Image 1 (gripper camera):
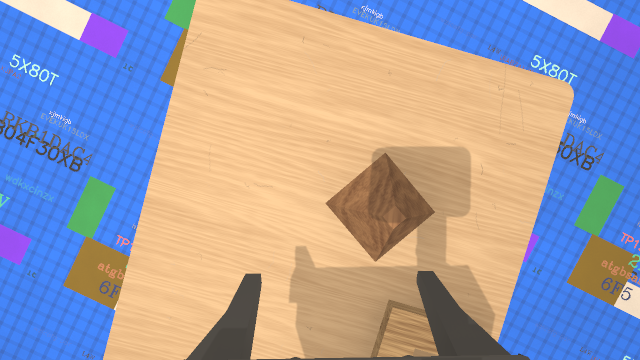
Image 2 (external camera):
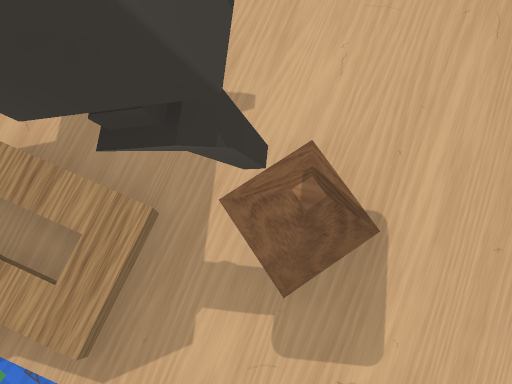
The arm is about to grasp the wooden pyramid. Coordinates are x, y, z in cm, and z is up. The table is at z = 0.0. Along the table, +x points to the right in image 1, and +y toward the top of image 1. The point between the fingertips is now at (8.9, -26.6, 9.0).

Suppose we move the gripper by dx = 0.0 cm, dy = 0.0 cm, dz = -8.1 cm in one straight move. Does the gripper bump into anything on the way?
Yes

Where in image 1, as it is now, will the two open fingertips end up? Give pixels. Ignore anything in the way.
(279, 239) and (383, 237)

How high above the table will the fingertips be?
1.0 cm

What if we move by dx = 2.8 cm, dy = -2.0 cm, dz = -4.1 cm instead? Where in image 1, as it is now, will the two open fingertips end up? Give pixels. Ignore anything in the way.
(321, 288) and (444, 286)

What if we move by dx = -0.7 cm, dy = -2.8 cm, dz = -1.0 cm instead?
(250, 326) and (395, 324)
